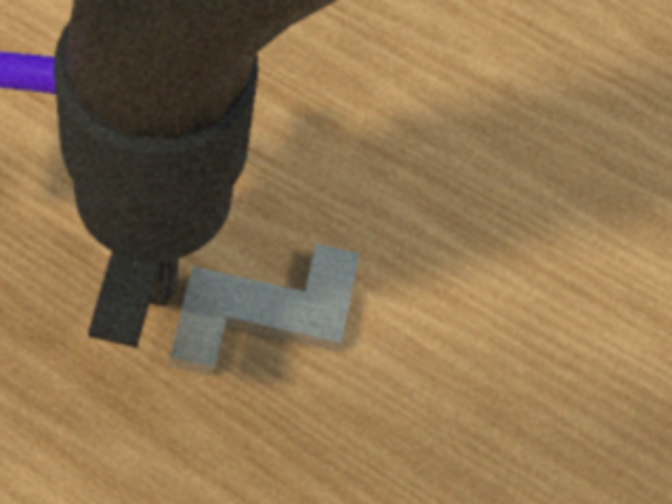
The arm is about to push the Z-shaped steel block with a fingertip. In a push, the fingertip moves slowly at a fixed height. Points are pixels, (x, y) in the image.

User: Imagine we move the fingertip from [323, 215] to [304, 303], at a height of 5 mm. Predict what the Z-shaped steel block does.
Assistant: It slides, and turns clockwise by about 25° (seen from above).
